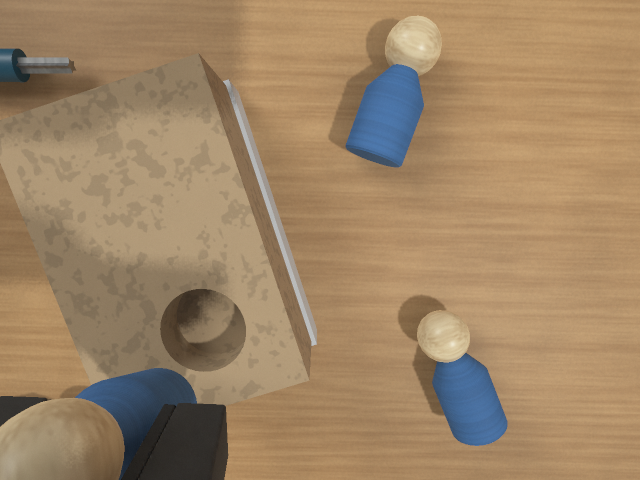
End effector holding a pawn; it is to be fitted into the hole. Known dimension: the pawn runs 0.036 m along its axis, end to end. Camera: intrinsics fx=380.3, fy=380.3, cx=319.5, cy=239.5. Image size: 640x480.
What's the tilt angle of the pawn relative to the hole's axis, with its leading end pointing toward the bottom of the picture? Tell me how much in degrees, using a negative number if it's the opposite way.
20
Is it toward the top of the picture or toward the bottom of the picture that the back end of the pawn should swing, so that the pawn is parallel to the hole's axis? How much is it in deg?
20 degrees down
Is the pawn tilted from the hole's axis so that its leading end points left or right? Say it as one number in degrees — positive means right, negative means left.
-2
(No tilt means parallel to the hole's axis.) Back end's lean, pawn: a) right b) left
a
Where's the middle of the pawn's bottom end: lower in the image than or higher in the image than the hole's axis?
Lower
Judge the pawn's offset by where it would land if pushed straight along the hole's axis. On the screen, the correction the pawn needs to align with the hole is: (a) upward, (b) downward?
(a) upward
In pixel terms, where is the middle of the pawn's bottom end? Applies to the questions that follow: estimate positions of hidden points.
(155, 412)
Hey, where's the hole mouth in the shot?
(203, 330)
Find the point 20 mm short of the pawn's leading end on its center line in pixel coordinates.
(97, 442)
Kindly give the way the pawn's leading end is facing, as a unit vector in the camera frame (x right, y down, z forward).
[-0.03, 0.23, 0.97]
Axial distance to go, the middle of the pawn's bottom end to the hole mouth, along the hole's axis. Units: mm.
10.5 mm
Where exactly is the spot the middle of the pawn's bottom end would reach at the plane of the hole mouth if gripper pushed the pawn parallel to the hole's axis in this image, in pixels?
(176, 383)
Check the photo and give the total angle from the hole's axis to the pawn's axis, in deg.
20
